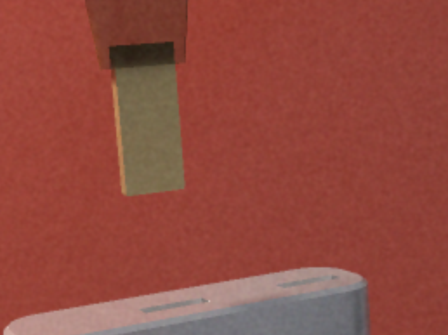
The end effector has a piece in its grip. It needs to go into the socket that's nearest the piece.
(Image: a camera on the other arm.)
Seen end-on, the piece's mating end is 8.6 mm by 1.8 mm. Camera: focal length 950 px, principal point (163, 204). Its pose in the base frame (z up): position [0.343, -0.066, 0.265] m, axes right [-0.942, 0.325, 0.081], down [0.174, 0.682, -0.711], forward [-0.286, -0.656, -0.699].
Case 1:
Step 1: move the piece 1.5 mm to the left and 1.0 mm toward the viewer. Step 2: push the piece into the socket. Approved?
Not yet. That move goes the wrong way. Move the piece 1.5 mm to the right and 1.0 mm toward the viewer. Then push it straight in.
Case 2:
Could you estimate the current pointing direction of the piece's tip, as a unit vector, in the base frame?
[0.06, 0.61, -0.79]
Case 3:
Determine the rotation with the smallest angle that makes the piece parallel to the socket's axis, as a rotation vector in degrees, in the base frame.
[0, 0, 0]
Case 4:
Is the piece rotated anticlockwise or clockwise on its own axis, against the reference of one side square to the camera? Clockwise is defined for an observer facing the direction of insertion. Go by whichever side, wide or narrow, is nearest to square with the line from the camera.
anticlockwise
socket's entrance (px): (174, 305)
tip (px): (153, 192)
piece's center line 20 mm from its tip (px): (141, 44)
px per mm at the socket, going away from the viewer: 1.8
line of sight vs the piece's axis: 83 degrees
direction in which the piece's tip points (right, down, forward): [0.08, 0.99, 0.14]
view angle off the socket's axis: 76 degrees
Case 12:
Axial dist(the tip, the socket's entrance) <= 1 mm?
no
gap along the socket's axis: 15.8 mm
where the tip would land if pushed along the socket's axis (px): (163, 304)
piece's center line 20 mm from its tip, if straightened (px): (141, 44)
